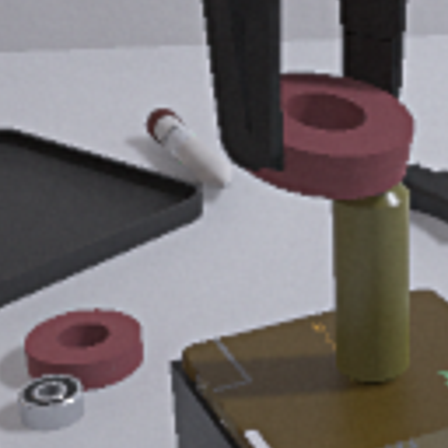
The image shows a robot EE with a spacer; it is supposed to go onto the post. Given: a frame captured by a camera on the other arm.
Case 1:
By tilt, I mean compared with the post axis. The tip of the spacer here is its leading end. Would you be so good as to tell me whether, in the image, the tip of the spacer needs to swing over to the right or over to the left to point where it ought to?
It needs to swing 10° over to the right.
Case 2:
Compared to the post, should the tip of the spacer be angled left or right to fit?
Right.
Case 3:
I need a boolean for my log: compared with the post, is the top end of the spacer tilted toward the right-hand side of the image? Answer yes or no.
yes
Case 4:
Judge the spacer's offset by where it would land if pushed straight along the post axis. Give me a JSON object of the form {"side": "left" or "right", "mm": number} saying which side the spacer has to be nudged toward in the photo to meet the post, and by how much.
{"side": "right", "mm": 11}
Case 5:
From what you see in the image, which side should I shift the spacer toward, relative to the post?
The right
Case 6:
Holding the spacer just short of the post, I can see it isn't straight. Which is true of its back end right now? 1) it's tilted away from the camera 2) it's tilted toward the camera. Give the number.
2
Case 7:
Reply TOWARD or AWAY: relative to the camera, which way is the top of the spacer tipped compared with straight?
TOWARD
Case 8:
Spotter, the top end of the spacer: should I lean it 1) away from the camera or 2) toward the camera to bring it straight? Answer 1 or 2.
1
